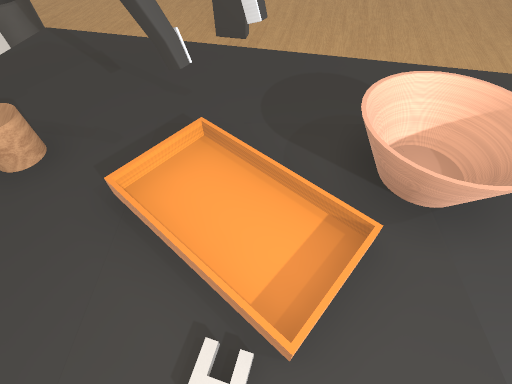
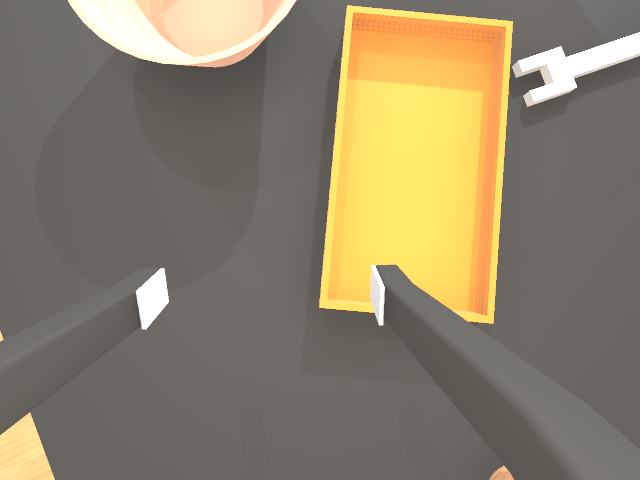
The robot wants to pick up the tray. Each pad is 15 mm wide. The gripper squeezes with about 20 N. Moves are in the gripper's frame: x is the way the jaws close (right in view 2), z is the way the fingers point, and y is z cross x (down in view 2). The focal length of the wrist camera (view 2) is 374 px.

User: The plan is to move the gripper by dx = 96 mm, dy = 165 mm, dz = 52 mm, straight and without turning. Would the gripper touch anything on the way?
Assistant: Yes.
